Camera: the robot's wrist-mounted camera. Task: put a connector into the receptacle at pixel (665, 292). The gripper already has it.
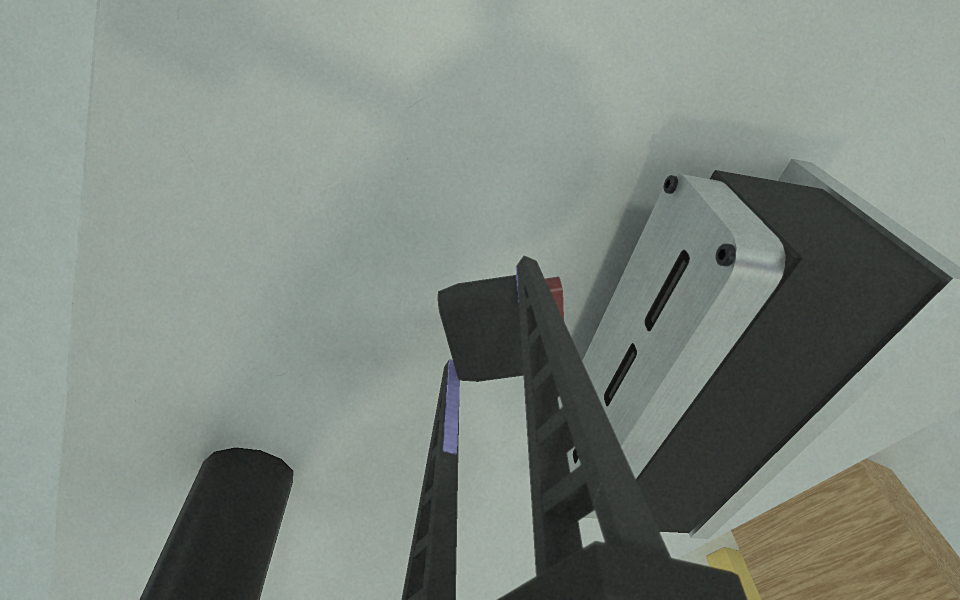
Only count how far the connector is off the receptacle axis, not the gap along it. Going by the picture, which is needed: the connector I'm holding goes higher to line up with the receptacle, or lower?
higher
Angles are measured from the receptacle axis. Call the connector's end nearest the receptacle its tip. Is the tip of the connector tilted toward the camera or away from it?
toward
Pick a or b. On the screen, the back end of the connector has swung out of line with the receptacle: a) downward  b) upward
a
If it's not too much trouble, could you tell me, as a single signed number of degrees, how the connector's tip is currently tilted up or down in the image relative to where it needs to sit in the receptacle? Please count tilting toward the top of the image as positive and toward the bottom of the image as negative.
+15°
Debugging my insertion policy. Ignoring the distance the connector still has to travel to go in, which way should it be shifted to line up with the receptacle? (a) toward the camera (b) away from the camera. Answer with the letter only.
b
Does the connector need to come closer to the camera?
No.
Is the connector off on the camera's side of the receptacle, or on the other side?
the camera's side
